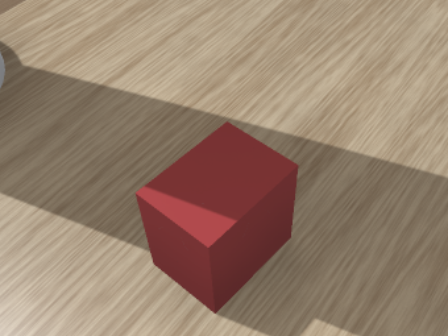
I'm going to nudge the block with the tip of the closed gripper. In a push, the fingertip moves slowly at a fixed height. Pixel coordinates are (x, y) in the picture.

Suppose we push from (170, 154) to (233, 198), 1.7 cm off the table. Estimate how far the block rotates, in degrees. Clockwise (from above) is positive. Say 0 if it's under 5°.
39
